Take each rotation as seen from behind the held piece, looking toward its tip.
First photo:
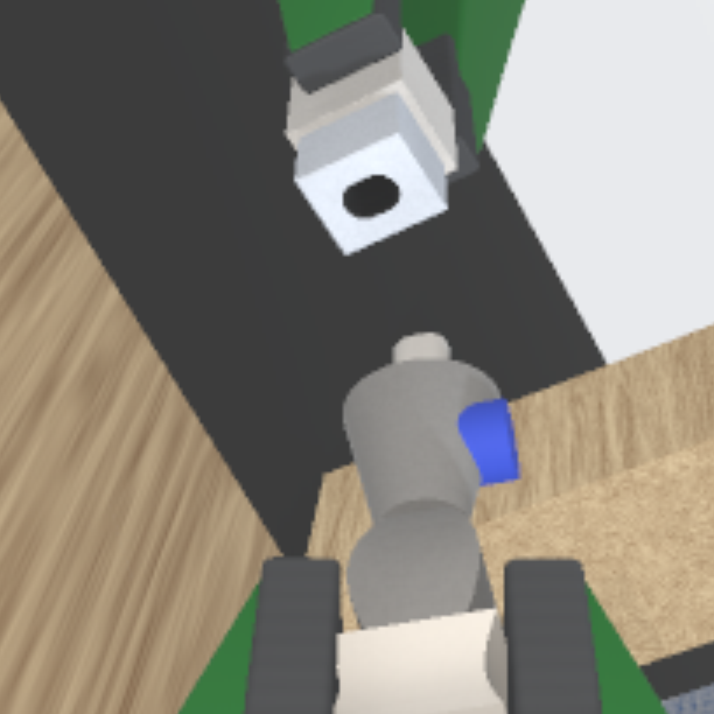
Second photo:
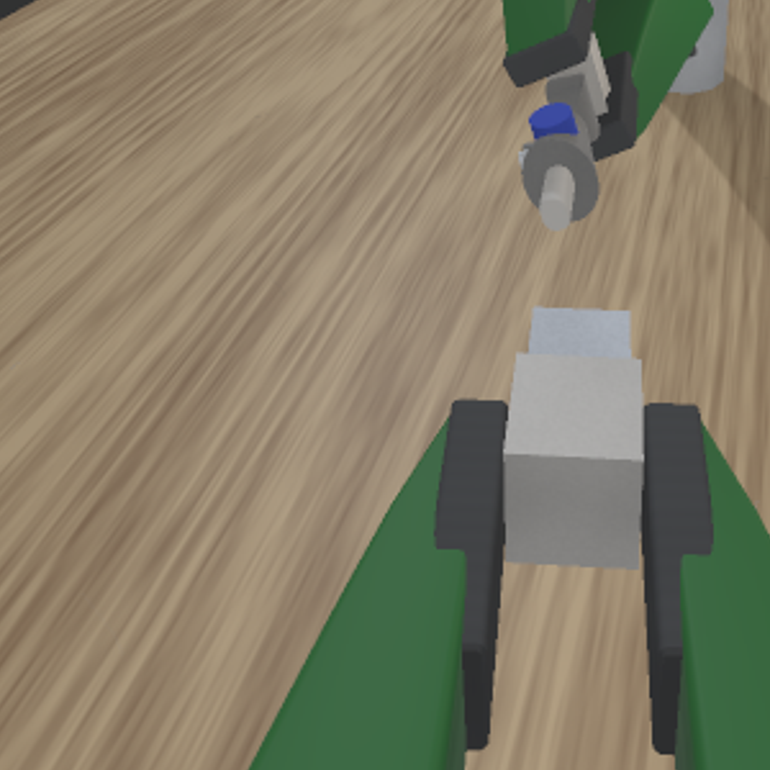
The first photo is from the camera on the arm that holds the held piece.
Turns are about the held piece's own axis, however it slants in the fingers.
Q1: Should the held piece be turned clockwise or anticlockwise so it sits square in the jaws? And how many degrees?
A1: Clockwise, 13°

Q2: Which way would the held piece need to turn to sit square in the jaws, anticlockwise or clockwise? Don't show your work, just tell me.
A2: Clockwise
